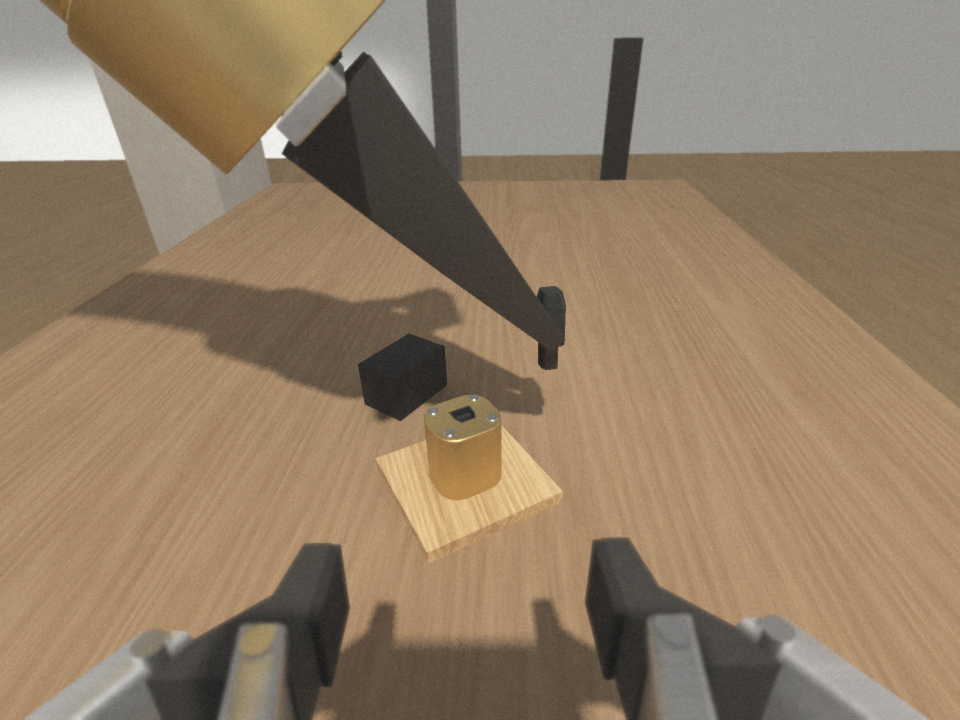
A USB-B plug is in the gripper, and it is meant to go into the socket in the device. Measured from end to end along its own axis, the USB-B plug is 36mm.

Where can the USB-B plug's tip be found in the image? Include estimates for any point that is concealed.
(548, 366)

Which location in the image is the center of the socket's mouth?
(463, 414)

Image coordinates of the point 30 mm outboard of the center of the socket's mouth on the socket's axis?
(461, 354)

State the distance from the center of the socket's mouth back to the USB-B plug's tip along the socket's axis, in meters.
0.0092

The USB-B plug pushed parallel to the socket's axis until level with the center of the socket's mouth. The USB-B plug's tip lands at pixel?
(547, 383)

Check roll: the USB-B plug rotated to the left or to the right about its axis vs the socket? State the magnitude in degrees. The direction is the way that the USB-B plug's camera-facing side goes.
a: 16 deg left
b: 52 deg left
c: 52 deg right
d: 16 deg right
a

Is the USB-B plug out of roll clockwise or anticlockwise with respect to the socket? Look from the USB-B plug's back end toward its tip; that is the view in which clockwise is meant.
Clockwise

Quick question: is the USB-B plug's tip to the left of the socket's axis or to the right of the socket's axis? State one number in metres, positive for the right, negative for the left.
+0.0372

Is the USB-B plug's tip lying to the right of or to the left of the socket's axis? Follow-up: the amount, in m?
0.0372 m right

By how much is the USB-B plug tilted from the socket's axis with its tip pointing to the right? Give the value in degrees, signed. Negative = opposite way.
+1

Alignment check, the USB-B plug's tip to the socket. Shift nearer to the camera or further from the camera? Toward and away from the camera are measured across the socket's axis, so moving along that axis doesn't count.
Nearer

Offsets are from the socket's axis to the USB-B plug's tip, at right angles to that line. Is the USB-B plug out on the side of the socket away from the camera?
Yes

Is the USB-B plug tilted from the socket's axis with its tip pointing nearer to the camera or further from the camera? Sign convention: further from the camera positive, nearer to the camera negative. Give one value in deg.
-7

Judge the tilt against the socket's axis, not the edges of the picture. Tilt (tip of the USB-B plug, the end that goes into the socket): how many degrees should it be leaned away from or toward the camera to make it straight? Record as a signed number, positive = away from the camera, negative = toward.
7°
